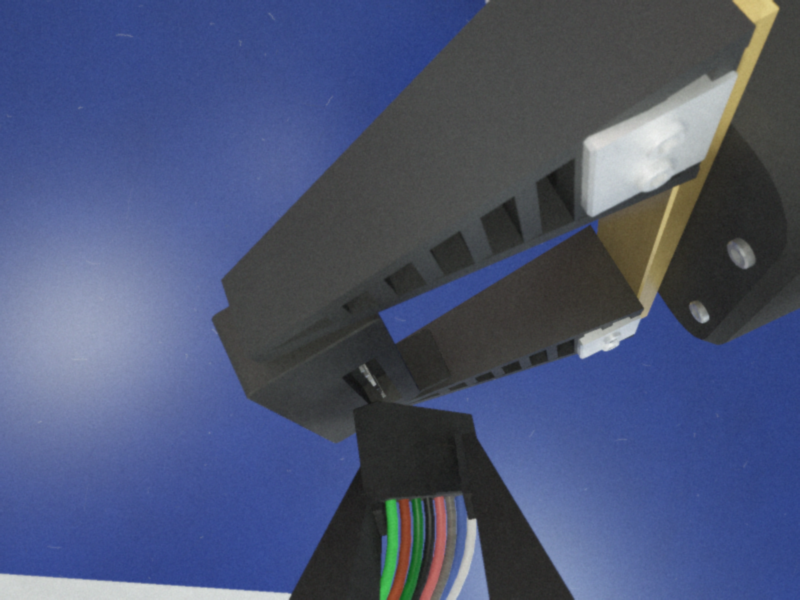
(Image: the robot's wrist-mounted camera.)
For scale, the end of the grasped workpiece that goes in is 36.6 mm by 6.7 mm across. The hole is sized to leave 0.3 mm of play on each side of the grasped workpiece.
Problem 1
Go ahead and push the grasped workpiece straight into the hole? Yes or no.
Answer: No. Swing the grasped workpiece's rear end 20° right, pivoting on its leading end. Twist it 29° clockwise, as seen from its rear end. Shift the grasped workpiece 5.5 mm left and 7.8 mm to the near side. Then guide it straight in.
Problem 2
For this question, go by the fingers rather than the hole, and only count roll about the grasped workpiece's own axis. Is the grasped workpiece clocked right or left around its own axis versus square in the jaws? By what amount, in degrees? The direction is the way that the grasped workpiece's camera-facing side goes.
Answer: left, 29°
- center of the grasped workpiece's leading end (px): (417, 411)
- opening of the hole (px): (376, 388)
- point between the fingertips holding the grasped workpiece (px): (422, 451)
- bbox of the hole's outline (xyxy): [341, 357, 402, 412]
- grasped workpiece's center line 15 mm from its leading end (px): (430, 479)
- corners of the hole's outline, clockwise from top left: (341, 377), (374, 357), (402, 397), (376, 412)
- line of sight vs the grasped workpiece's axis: 78°
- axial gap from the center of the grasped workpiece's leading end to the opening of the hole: 7.3 mm
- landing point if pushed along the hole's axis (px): (402, 384)
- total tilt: 20°
